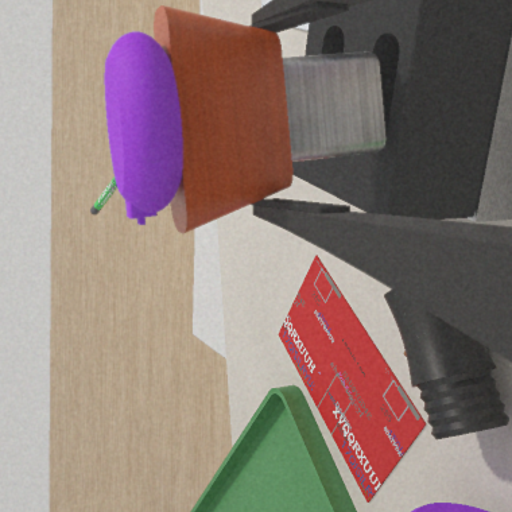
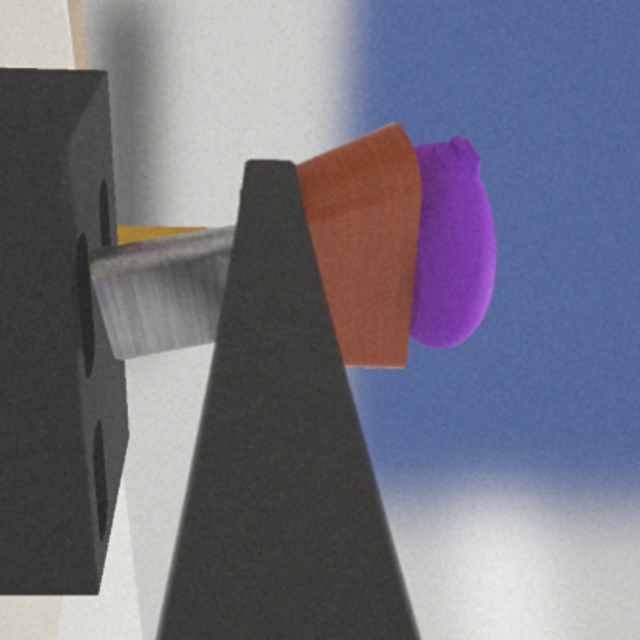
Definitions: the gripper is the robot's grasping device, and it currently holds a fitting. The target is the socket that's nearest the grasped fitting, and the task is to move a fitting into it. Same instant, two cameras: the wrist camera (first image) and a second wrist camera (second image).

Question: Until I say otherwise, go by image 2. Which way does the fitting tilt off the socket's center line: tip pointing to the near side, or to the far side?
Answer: Near side

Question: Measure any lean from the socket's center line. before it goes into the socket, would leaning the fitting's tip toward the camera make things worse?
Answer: yes

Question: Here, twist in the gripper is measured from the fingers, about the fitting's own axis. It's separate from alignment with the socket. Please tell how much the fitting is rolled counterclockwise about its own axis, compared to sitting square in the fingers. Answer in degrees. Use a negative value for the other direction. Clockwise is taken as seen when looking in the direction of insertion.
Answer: 0

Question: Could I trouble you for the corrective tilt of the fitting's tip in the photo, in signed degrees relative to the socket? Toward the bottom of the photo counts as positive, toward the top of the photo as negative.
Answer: -11°

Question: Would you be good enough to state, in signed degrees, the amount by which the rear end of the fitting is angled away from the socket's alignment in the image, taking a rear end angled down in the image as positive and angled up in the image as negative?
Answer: -11°

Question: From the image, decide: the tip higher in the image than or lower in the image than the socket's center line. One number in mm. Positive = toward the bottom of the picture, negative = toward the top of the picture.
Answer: 0.1

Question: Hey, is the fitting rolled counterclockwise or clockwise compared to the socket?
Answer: Counterclockwise

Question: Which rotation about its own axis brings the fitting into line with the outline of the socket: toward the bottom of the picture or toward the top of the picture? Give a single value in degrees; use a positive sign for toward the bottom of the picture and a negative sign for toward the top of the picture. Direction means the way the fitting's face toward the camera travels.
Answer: -14

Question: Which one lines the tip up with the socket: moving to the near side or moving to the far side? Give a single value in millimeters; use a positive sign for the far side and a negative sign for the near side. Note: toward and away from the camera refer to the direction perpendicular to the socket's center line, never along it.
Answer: 5.1

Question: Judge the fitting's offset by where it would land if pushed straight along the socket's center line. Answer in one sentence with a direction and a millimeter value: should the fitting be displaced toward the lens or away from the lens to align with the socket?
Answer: It should be displaced 5.1 mm away from the lens.
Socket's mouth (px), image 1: (380, 89)
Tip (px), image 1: (376, 101)
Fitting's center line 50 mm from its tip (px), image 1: (201, 117)
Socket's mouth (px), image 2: (86, 307)
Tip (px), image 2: (103, 307)
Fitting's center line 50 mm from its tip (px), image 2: (357, 262)
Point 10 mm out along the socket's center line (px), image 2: (137, 307)
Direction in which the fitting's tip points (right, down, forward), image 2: [-0.98, 0.17, -0.11]
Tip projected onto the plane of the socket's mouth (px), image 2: (81, 307)
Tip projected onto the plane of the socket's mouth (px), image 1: (388, 102)
